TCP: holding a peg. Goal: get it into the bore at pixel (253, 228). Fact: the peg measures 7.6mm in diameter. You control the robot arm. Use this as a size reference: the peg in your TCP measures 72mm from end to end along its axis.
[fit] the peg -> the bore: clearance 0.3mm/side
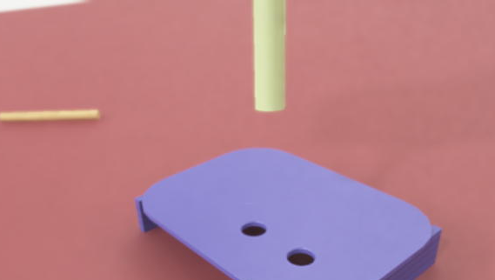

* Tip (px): (269, 108)
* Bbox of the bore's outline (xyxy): [241, 221, 266, 235]
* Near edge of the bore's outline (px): (253, 235)
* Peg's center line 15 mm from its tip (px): (269, 47)
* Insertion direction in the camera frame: [0.04, 0.85, 0.53]
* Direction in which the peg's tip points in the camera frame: [0.02, 0.93, 0.37]
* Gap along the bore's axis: 0.043 m
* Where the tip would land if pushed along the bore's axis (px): (271, 242)
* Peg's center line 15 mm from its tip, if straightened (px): (269, 49)
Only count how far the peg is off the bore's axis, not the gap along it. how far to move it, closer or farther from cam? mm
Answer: farther, 8 mm
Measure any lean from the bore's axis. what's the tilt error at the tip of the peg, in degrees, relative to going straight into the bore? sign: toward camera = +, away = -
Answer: +10°
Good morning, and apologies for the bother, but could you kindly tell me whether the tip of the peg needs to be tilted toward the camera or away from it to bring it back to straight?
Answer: Away
